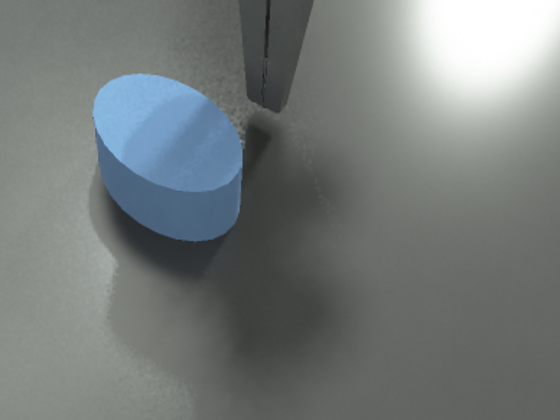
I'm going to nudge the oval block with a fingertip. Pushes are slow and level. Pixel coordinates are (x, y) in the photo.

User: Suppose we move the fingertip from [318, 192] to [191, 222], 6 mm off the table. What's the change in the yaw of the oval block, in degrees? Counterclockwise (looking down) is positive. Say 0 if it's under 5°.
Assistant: -34
